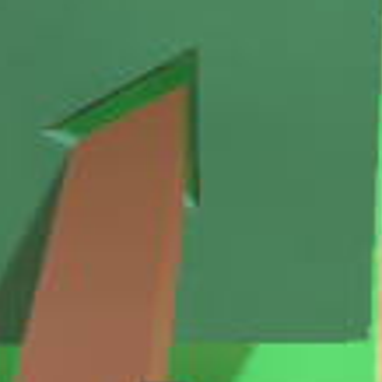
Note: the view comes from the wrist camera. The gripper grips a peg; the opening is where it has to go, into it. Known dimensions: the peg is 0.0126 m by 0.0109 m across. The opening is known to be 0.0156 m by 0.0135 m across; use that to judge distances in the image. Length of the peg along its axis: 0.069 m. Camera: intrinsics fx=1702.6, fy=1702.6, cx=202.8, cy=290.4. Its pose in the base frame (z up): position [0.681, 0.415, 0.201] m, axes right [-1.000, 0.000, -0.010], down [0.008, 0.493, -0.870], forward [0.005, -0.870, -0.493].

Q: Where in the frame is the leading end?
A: [147, 144]
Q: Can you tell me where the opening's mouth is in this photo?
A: [145, 131]
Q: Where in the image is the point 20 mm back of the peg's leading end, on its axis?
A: [132, 239]
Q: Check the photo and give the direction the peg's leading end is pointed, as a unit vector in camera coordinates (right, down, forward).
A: [0.04, -0.49, 0.87]
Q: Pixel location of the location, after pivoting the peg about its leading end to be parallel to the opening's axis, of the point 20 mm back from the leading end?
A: [140, 238]
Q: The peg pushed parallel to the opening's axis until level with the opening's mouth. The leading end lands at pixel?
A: [147, 142]
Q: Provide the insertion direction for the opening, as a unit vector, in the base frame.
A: [0.00, -1.00, 0.00]
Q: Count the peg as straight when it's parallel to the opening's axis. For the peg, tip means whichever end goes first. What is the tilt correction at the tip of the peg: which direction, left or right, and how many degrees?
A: Left, 2°
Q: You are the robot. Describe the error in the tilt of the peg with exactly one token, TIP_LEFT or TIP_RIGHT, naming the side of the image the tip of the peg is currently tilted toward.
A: TIP_RIGHT
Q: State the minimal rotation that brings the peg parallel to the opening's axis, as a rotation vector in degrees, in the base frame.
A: [0, 0, 2]
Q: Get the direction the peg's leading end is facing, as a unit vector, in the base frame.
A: [-0.04, -1.00, 0.00]
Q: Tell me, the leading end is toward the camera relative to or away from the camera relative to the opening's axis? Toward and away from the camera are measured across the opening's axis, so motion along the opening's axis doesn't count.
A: Away
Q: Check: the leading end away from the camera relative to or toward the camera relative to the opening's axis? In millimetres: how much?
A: 1.1 mm away
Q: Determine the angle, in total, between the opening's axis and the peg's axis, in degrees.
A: 2
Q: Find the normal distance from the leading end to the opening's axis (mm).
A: 1.2
